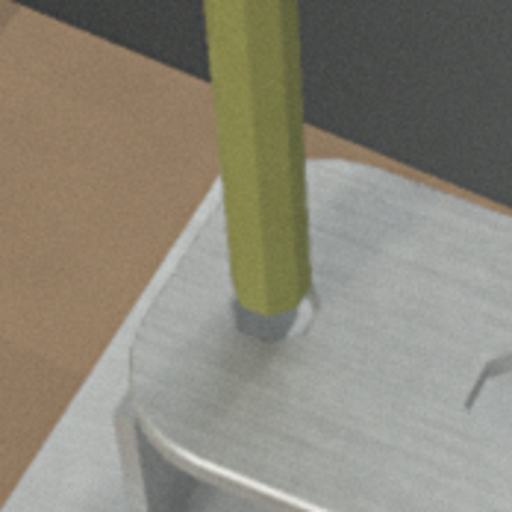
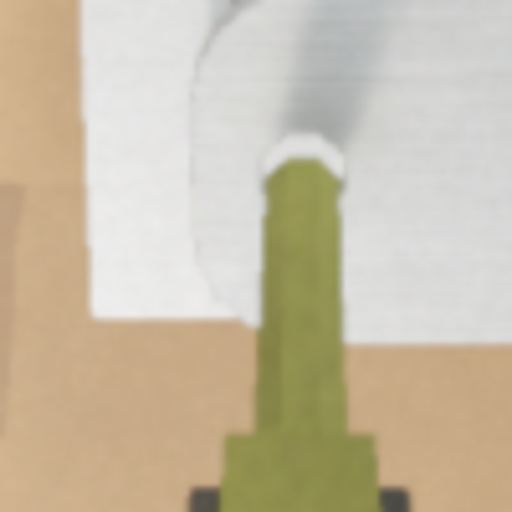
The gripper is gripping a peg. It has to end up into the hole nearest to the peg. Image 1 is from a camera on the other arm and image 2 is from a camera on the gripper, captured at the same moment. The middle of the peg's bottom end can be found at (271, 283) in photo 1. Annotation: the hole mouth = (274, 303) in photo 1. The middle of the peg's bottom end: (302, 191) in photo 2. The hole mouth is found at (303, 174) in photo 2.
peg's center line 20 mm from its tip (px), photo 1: (263, 180)
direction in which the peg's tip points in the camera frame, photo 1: [0.01, 0.63, 0.78]
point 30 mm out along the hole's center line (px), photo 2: (302, 296)
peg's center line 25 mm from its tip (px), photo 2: (301, 294)
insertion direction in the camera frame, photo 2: [-0.02, -0.43, 0.90]
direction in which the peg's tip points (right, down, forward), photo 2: [-0.02, -0.43, 0.90]
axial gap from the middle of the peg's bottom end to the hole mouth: 4.4 mm
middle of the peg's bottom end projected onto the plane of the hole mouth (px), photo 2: (302, 175)
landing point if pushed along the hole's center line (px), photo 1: (273, 304)
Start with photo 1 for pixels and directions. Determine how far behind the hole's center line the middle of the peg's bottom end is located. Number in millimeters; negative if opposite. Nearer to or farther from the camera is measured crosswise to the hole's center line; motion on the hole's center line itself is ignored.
0.0
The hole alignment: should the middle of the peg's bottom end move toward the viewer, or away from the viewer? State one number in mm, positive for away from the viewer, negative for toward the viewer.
0.0
